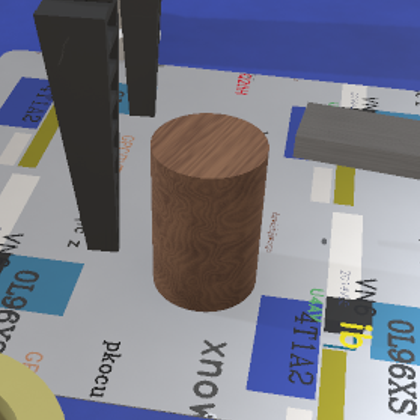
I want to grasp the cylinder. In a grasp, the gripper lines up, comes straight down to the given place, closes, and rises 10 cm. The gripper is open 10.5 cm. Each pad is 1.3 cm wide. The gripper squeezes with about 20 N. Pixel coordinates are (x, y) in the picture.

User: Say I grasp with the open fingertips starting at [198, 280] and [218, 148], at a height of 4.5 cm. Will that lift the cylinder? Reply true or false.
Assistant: true
